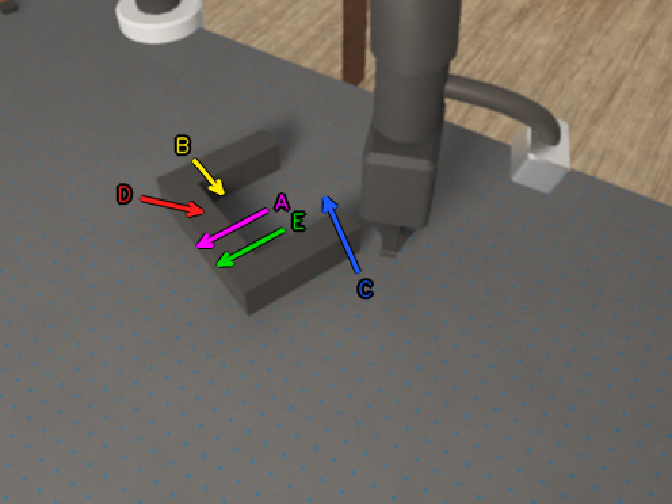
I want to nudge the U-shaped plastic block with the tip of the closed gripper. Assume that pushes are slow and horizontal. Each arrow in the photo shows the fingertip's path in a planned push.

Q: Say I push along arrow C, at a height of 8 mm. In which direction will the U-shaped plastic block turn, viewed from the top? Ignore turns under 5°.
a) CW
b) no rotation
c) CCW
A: c
